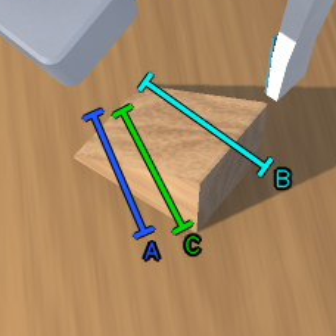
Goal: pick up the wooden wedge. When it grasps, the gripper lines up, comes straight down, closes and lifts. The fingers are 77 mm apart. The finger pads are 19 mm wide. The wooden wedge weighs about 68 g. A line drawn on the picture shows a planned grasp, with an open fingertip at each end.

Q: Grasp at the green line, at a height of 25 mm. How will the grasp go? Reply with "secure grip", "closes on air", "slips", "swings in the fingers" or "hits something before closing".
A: slips
